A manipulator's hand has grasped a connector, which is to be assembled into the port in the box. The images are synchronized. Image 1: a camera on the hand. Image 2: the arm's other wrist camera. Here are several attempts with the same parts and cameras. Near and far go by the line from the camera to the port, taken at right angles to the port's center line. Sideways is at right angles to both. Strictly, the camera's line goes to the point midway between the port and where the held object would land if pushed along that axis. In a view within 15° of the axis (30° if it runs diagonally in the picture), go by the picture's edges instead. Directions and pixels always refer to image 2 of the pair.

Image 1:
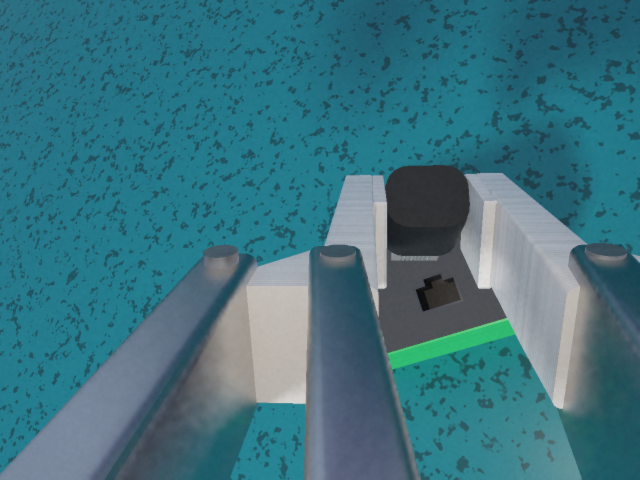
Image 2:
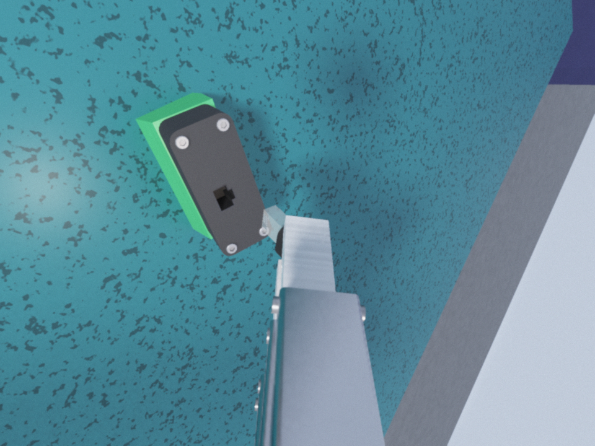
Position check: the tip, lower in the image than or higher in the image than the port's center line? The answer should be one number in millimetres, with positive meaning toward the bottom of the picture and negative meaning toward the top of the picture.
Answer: -0.8
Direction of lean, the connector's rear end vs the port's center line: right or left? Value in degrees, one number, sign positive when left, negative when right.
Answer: -12
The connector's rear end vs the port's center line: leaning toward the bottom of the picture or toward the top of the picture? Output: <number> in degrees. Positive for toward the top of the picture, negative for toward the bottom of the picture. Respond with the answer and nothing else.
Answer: -16
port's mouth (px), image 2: x=223, y=198

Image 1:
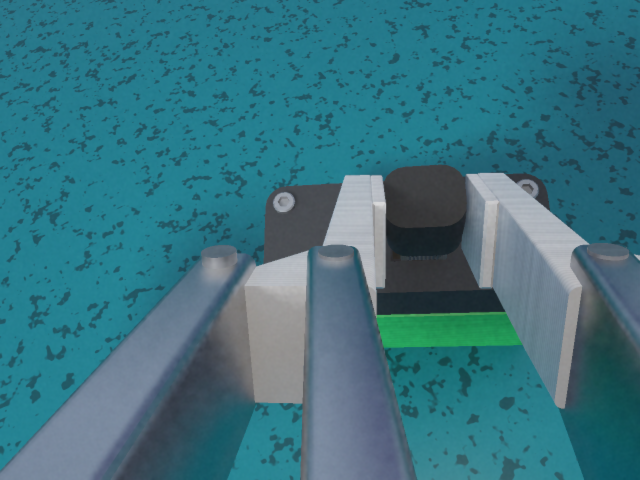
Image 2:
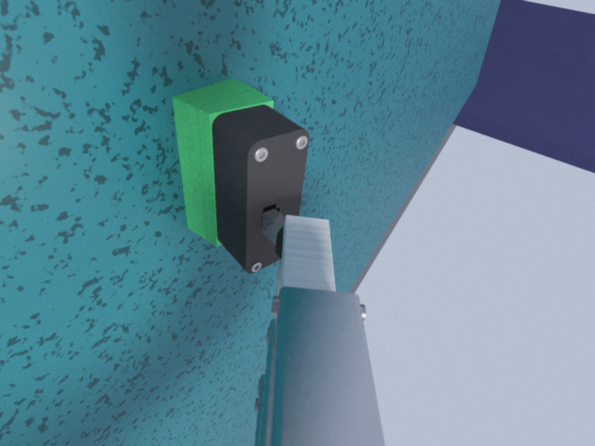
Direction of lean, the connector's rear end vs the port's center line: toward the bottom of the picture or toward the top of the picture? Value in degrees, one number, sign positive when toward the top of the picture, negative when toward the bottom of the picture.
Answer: 2
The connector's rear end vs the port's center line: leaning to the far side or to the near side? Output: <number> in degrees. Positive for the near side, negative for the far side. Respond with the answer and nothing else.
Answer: 2
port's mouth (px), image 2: x=269, y=216

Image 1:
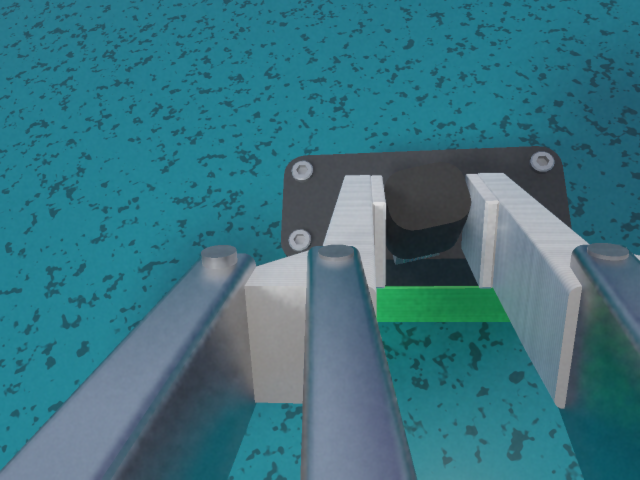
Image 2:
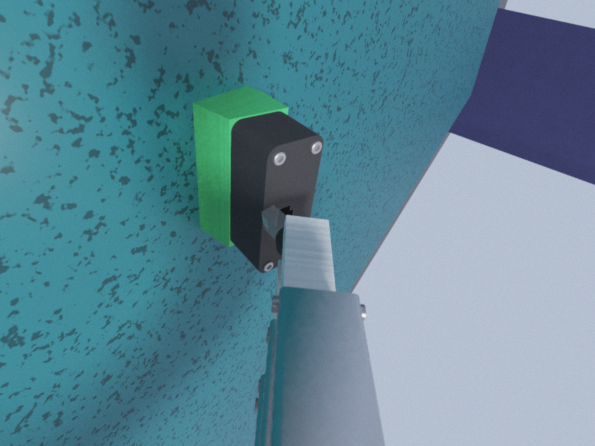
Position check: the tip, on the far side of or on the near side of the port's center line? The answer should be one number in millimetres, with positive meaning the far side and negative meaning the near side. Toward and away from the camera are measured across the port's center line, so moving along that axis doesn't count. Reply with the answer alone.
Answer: -10.3
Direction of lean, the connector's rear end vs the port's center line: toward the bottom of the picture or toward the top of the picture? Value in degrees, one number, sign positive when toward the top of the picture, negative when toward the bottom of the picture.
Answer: -2
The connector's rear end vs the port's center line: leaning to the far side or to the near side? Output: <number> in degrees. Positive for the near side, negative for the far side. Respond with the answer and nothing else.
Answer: -2
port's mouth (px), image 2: x=283, y=217

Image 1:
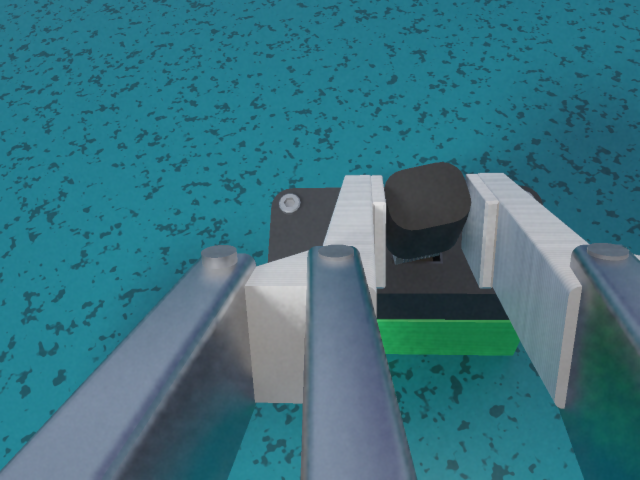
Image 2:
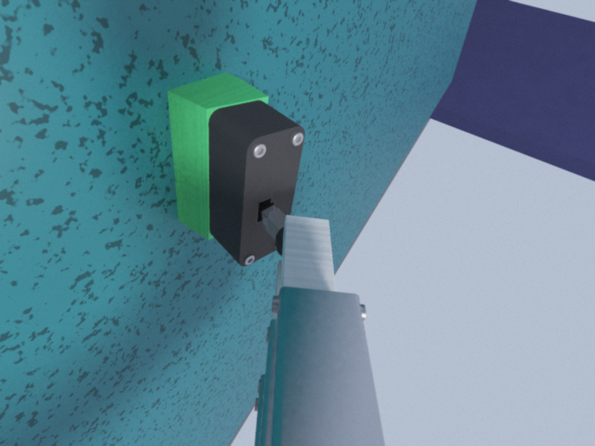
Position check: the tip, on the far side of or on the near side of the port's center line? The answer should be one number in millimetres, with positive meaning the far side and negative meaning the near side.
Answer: -2.4
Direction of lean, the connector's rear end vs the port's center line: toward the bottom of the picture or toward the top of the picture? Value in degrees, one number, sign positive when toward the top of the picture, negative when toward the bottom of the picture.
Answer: -2
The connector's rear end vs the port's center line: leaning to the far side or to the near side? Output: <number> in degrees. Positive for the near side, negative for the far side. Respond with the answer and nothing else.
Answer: 2
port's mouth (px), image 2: x=264, y=210

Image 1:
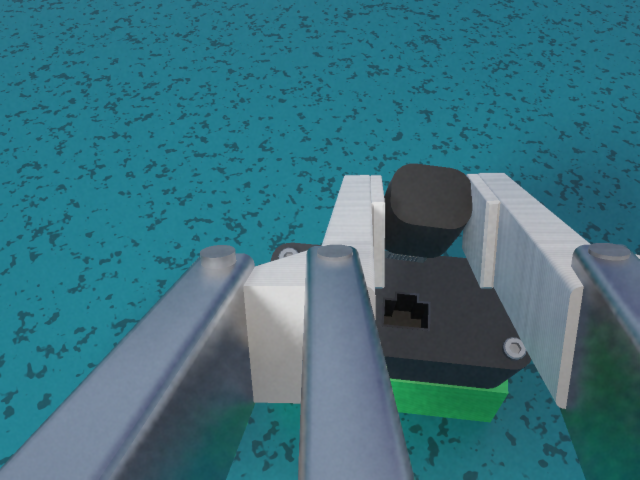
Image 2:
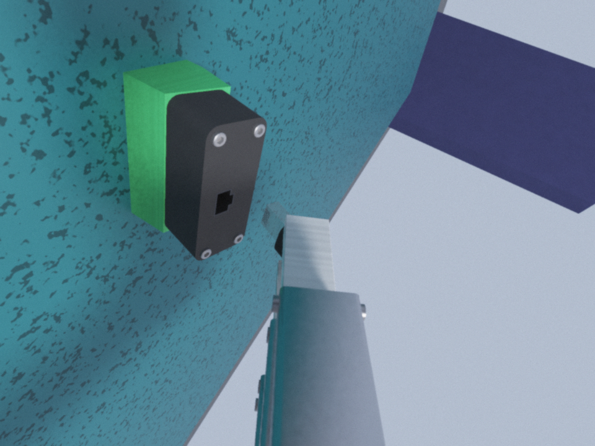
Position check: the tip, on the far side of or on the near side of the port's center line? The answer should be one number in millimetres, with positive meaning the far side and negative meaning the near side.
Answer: 4.9
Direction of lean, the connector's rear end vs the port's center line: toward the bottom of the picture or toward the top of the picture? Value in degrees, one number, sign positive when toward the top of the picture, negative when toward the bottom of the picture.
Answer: -7
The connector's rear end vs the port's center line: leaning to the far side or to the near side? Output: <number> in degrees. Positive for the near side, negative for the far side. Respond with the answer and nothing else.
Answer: 1
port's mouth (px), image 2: x=222, y=202
